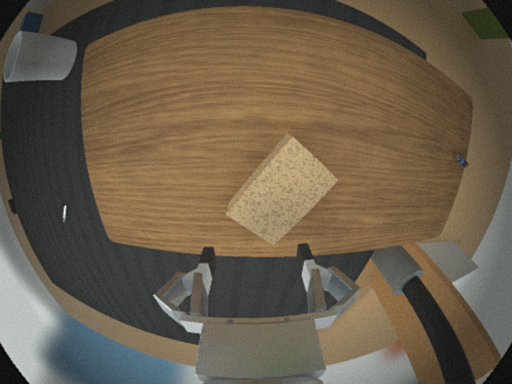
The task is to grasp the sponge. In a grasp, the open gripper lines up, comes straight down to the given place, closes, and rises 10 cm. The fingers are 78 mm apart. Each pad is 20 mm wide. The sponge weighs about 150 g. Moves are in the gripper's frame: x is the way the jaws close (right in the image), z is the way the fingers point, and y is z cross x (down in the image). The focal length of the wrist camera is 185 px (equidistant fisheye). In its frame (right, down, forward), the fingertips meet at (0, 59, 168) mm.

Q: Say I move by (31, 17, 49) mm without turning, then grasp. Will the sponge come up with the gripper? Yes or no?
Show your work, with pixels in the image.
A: Open fingertips: (249, 237) and (311, 234)
Their height above the table: 10 mm
Way in: clear.
The fingers overlap it by 18 mm from their tips.
They meet a corner or a slope.
That's too steep for friction to hold.
Answer: No
